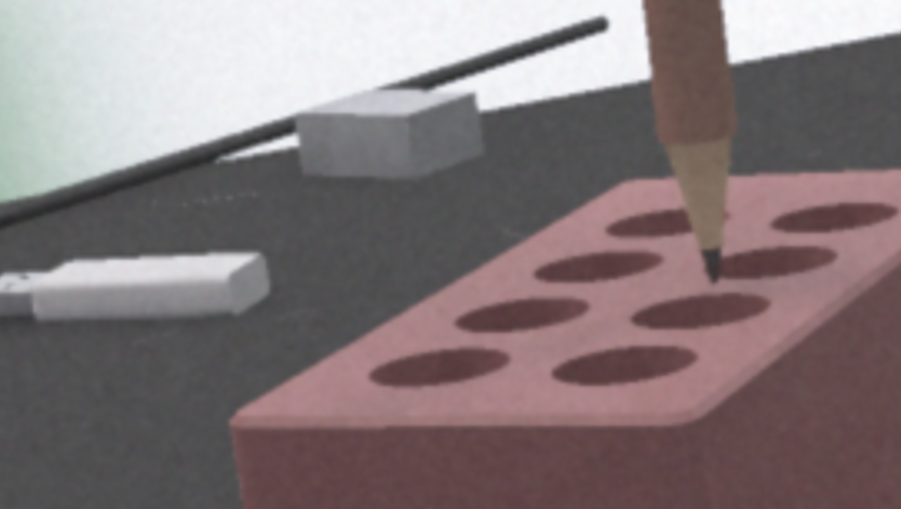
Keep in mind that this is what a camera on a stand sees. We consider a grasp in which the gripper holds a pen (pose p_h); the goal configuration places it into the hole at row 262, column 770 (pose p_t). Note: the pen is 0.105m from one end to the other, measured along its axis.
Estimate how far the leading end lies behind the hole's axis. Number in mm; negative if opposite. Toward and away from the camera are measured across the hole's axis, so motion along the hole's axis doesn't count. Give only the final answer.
-8

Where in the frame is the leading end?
[714, 282]

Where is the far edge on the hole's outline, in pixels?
[768, 247]

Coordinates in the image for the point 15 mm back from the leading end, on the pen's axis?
[696, 123]

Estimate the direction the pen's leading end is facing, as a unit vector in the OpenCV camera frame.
[0.14, 0.92, 0.37]

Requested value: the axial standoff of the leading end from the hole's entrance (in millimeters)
1

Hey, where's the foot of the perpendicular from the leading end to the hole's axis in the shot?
[769, 256]

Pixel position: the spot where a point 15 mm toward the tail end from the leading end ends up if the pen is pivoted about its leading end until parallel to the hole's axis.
[697, 122]

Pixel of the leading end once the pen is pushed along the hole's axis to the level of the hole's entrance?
[715, 288]

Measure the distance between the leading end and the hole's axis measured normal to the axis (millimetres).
10
